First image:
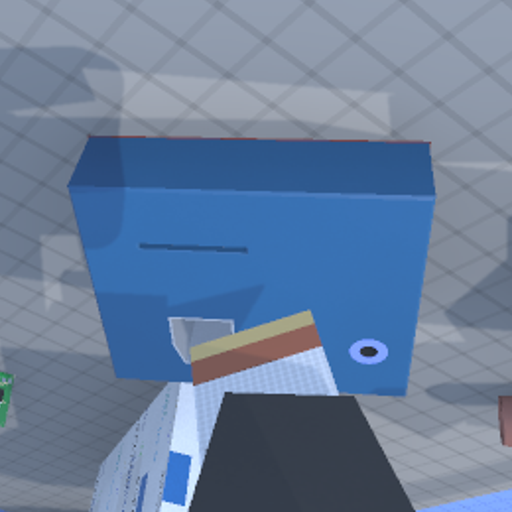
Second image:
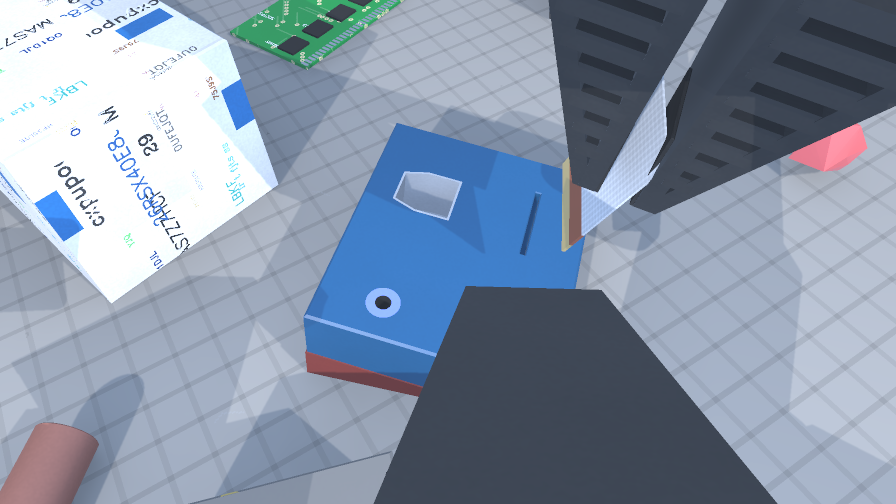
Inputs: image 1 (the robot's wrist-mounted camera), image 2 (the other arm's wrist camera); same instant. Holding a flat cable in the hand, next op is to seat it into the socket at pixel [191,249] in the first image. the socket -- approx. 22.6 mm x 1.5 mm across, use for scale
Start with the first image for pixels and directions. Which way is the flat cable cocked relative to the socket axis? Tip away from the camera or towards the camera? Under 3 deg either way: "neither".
away

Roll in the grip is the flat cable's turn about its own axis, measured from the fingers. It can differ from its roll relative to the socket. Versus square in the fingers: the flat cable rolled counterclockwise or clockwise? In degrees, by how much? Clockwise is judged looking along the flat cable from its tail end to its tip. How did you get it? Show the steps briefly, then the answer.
Across its tip, its midline runs from (191, 349) to (309, 311)
Square in the fingers, that would run from (188, 333) to (311, 327)
So it's rolled about 18° counterclockwise
=> 18 deg counterclockwise

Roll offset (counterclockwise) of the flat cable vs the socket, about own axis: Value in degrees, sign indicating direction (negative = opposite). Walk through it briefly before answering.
Across its tip, its midline runs from (191, 349) to (309, 311)
Matched to the socket, that would run from (188, 336) to (311, 323)
So it's rolled about 14° counterclockwise
=> 14

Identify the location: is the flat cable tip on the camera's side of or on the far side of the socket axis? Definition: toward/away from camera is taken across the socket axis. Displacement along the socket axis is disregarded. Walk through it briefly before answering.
The first image: tip at (250, 330), socket at (191, 249)
The second image: tip at (563, 206), socket at (530, 222)
Let g be the gap along the axis, d the offset away from the first image's camera, and s the offset to the right in the first image
s ≈ 13.6 mm
In the first image it looks 11.5 mm out along the axis: 0.7 g + 0.71 d - 0.04 s = 11.5
In the second image it looks 5.9 mm across the axis (right is positive): -0.99 d - 0.14 s = 5.9
Solving: g = 25.2 mm, d = -7.9 mm
=> camera's side

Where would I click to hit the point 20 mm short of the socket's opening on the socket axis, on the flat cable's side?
(175, 322)

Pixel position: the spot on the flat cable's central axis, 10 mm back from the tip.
(257, 367)

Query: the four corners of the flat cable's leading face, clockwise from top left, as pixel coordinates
(190, 347), (309, 309), (310, 313), (192, 350)

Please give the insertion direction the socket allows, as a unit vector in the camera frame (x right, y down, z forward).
[0.13, -0.65, 0.75]

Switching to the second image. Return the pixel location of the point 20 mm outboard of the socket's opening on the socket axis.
(547, 171)

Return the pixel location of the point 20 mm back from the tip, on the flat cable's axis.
(604, 167)

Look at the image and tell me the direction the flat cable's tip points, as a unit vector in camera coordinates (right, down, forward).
[-0.26, 0.33, 0.91]

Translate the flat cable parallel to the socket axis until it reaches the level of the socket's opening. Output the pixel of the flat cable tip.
(539, 269)

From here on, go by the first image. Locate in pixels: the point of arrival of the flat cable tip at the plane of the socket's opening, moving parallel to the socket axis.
(263, 232)
